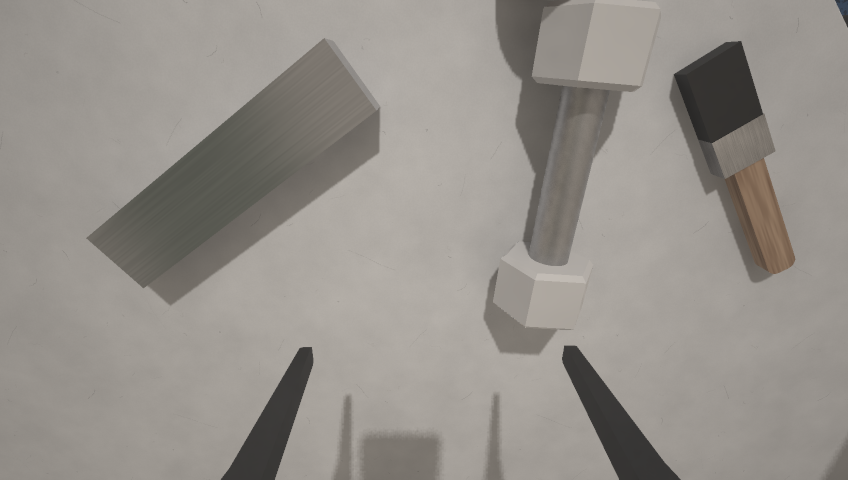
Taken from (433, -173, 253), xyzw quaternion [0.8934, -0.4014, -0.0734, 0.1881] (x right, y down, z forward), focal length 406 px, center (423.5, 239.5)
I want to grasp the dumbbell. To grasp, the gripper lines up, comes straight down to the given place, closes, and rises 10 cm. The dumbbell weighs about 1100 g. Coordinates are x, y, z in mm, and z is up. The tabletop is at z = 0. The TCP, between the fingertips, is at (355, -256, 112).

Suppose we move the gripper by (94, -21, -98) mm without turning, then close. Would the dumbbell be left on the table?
No.

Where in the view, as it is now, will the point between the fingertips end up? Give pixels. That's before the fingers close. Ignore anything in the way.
(561, 170)

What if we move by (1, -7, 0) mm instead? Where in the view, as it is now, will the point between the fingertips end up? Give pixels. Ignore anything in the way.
(452, 359)

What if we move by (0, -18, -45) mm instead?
(458, 317)
